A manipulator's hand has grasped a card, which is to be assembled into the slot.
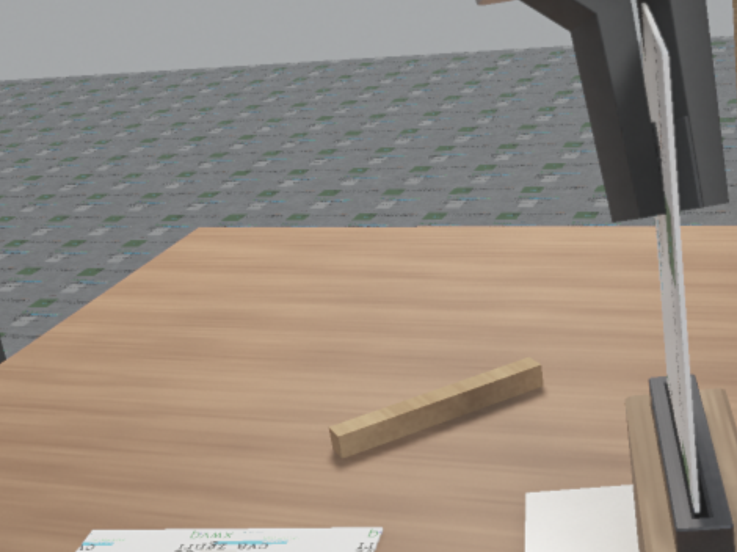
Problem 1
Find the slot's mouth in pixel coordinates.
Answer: (686, 443)
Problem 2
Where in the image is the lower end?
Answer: (682, 442)
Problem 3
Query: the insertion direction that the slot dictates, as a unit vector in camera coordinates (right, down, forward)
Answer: [0.14, 0.91, 0.38]
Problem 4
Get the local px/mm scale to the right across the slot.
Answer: 5.0
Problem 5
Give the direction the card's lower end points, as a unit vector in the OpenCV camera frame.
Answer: [0.14, 0.91, 0.38]
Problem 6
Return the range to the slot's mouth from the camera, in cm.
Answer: 27.4 cm
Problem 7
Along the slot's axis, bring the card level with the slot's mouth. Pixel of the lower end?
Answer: (682, 442)
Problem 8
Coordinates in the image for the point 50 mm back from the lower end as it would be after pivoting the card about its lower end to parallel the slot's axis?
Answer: (665, 210)
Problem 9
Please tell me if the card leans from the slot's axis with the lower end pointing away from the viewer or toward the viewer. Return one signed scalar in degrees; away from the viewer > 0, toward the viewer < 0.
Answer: 0
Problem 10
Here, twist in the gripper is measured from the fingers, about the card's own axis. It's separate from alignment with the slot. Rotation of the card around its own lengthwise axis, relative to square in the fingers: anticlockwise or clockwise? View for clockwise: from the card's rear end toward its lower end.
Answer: clockwise
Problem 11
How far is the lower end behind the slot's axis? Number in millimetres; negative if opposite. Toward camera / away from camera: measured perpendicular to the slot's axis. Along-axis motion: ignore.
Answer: 0.1
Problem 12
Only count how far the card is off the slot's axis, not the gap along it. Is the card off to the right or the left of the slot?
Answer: It's off to the left.
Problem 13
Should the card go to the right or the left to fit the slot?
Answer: It should go to the right.
